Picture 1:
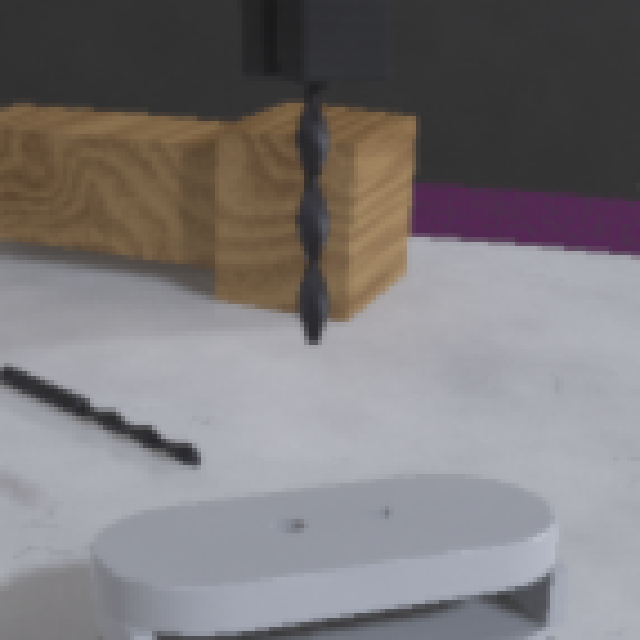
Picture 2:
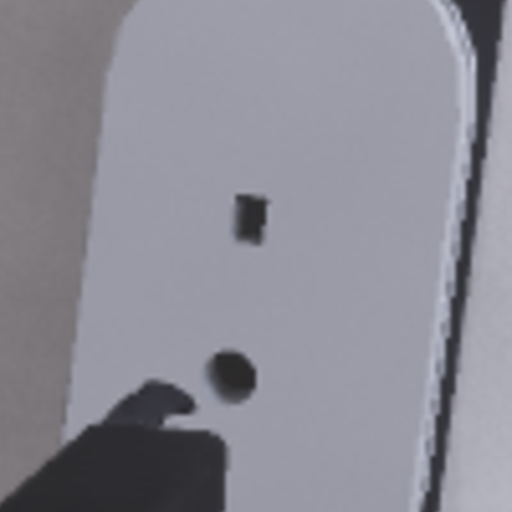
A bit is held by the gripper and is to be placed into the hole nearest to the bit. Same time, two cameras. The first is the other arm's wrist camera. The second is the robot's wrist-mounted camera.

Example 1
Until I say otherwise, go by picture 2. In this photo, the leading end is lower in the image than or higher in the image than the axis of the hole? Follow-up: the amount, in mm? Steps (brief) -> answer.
Leading end at (168, 397), hole at (228, 378)
Gap along the axis ≈ 26.8 mm
Pushed straight in, it lands at (231, 335)
Its miss has a component of 42.7 px toward the top of the picture
Scale that way ≈ 11.22 px/mm
Offset = 42.7 / 11.22 = 3.8 mm
So: 3.8 mm higher
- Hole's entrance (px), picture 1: (288, 525)
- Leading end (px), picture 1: (313, 341)
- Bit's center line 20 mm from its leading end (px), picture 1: (312, 198)
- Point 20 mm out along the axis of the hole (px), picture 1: (287, 391)
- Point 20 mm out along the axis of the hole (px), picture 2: (183, 428)
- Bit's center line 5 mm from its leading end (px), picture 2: (154, 411)
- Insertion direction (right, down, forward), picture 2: [-0.01, -0.04, 1.00]
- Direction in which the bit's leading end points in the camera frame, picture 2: [-0.01, -0.04, 1.00]
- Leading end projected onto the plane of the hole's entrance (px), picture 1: (312, 521)
